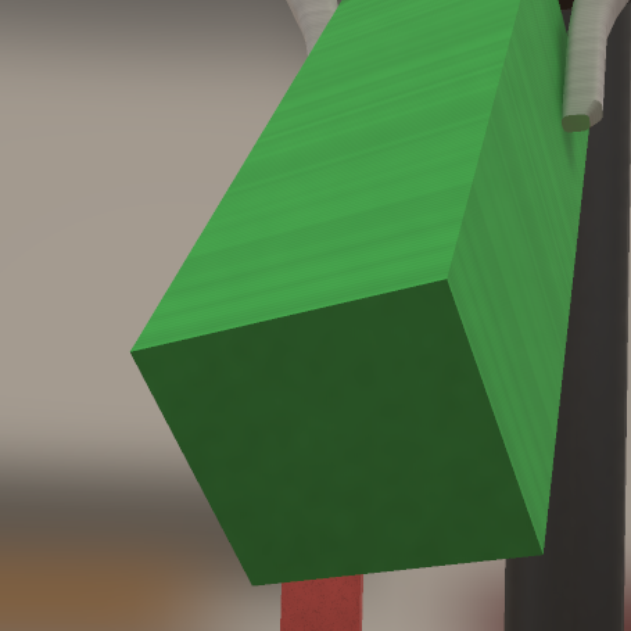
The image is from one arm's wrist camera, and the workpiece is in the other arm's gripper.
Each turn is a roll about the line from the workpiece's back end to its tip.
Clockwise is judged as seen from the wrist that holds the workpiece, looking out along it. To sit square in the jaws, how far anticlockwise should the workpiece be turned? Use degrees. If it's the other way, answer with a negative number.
12

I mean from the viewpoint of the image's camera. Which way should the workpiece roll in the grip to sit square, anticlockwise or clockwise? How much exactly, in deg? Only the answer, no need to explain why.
12 deg clockwise

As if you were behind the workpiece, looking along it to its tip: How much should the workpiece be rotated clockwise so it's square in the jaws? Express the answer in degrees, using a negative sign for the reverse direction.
-12
